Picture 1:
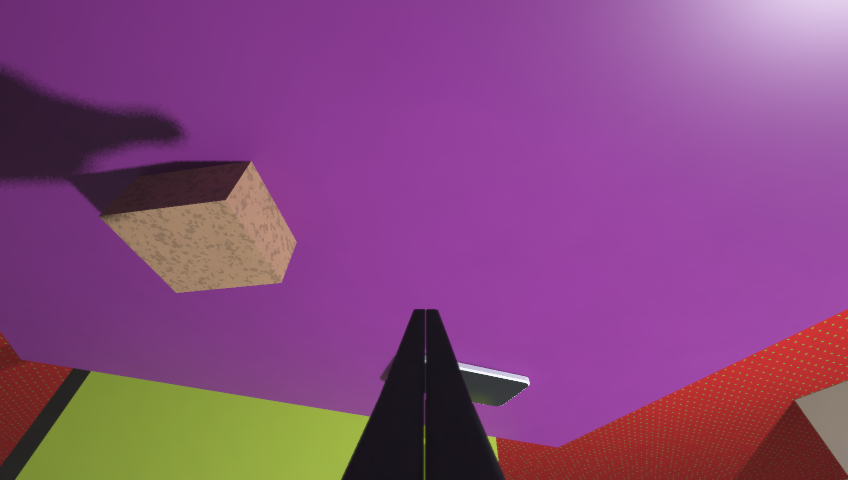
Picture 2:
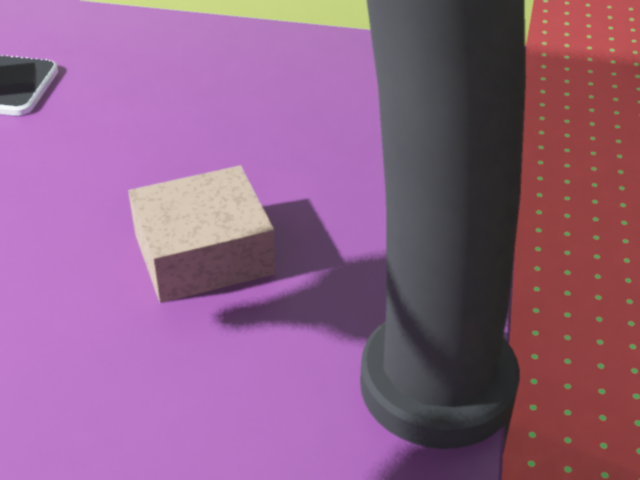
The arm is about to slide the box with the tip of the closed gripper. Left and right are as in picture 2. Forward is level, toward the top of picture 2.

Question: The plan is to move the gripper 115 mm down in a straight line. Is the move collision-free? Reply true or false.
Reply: true
